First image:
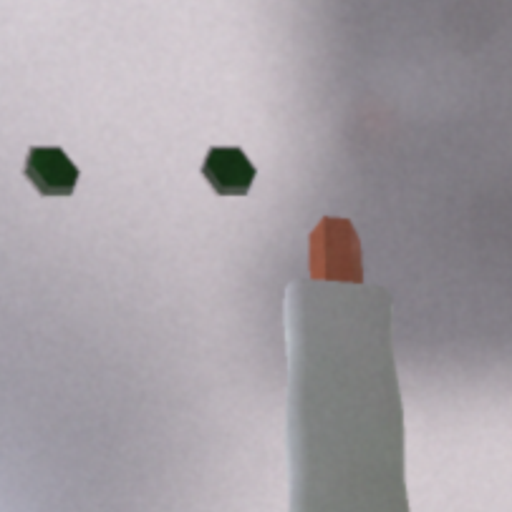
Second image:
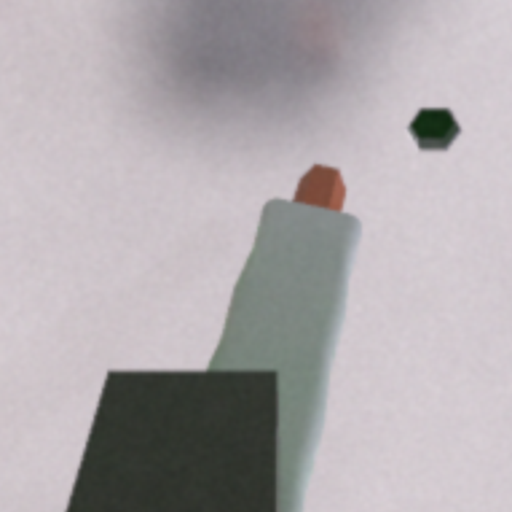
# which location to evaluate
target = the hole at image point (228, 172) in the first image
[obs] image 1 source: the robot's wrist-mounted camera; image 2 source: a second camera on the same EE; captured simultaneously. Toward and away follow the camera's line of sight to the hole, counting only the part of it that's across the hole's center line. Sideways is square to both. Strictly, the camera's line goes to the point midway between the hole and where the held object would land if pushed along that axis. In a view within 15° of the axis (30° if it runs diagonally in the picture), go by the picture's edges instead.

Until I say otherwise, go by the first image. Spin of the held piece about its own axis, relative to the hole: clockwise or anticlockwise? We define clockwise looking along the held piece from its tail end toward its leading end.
Clockwise

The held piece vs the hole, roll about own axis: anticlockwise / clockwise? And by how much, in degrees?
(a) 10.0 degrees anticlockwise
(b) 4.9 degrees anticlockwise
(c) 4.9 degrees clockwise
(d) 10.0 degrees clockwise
d

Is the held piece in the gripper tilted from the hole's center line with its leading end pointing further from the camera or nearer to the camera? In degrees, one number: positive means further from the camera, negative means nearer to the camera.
-5.9

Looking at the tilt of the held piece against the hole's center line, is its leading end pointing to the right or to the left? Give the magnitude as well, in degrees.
9.5 degrees left
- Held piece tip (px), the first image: [334, 236]
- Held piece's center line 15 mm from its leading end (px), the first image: [340, 349]
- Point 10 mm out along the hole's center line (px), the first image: [209, 218]
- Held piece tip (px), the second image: [323, 184]
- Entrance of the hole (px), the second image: [433, 130]
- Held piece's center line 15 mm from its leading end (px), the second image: [301, 261]
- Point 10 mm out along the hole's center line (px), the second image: [440, 188]
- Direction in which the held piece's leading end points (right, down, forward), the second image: [0.11, -0.53, 0.84]
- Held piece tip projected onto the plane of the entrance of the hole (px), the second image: [323, 120]
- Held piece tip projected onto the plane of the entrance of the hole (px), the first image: [346, 184]

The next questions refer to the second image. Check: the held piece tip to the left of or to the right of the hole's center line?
Left

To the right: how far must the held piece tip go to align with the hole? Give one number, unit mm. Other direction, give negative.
+10.2
